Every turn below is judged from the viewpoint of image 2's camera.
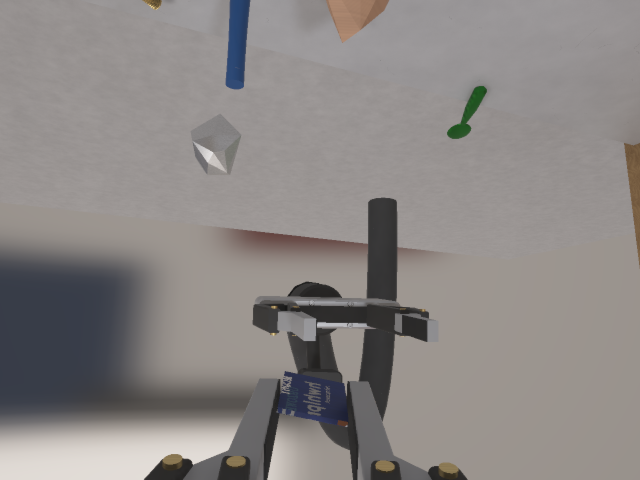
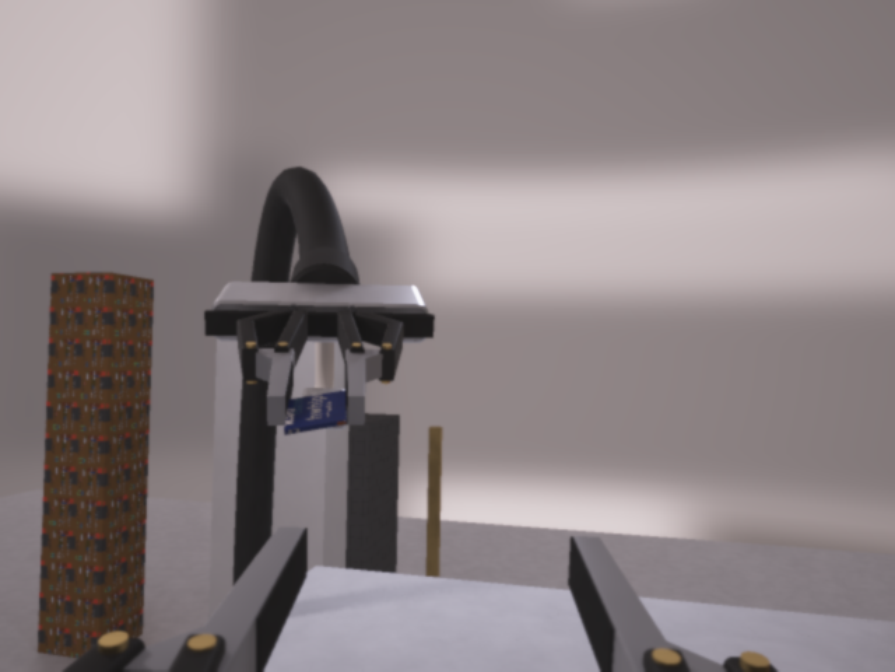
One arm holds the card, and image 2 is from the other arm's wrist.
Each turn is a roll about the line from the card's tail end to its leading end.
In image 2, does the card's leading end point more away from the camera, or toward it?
Toward
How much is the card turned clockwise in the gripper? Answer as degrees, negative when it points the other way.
-10
